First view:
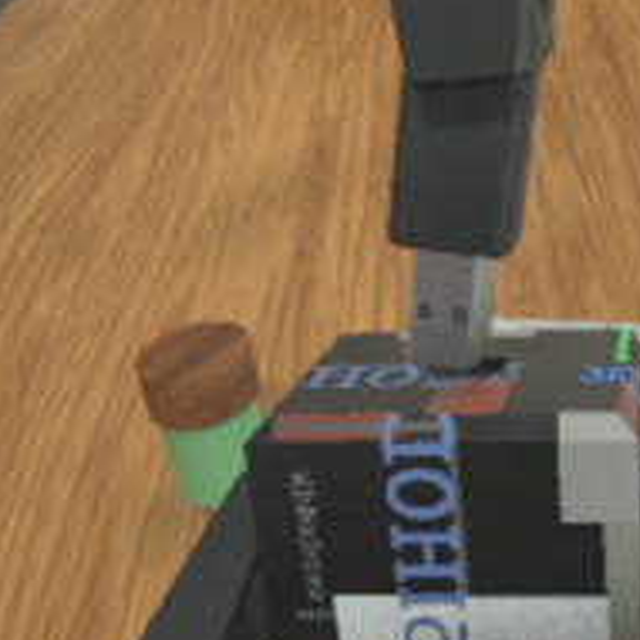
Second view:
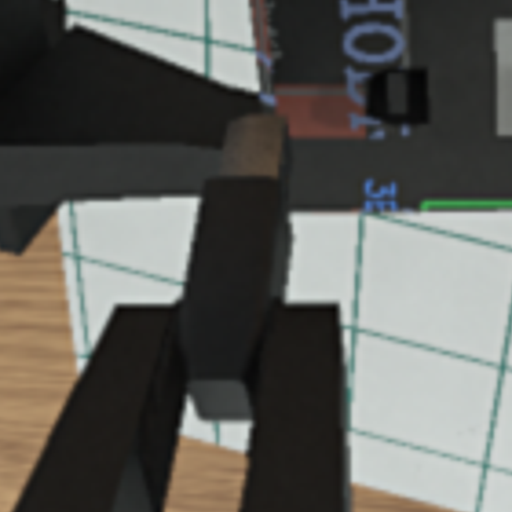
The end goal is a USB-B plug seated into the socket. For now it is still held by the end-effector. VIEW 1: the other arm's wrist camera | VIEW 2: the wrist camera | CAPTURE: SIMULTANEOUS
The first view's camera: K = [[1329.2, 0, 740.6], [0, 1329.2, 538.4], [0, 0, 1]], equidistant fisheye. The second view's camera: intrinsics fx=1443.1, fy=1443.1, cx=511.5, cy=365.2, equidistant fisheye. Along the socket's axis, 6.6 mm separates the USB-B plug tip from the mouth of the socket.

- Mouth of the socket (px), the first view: [467, 368]
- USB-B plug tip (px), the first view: [444, 356]
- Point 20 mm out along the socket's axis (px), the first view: [457, 196]
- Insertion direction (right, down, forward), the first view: [-0.01, 0.90, 0.43]
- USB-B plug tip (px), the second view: [261, 136]
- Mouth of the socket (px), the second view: [396, 97]
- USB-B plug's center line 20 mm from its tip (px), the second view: [240, 261]
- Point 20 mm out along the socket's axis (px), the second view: [386, 197]
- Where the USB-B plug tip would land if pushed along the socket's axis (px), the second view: [267, 105]
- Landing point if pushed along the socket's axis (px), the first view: [449, 417]
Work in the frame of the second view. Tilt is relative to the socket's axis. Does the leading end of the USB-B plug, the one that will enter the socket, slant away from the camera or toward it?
toward
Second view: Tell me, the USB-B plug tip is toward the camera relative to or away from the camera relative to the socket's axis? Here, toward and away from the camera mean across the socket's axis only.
Away
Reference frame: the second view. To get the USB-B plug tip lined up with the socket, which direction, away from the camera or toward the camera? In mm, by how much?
Toward, 4.3 mm
